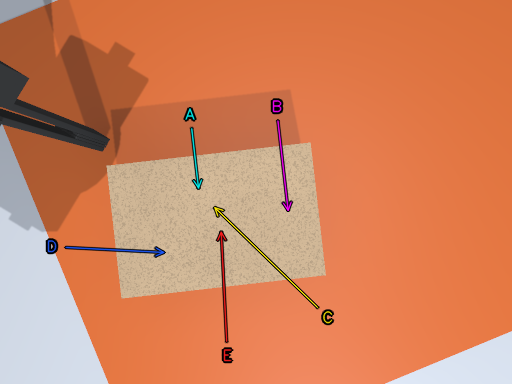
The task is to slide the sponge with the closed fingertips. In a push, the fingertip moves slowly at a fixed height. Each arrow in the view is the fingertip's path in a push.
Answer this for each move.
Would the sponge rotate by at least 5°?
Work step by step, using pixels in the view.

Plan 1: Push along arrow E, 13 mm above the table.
Center of mass: (219, 218)
Path: (226, 341) to (221, 232)
The line of the push goes through the center of mass.
That leaves almost no lever to turn it.
Answer: No
